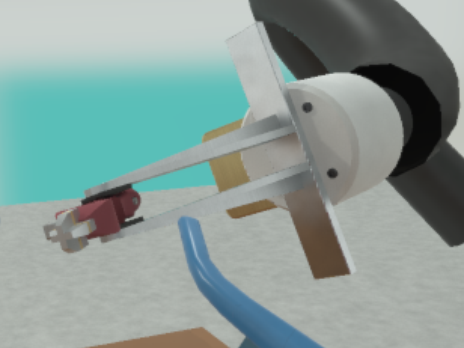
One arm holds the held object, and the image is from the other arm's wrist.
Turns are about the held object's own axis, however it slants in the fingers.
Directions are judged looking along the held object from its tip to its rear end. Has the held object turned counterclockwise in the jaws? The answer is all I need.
No
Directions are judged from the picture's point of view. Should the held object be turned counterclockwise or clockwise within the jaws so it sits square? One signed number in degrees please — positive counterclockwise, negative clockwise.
+5
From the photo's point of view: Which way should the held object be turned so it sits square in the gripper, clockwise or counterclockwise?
Counterclockwise
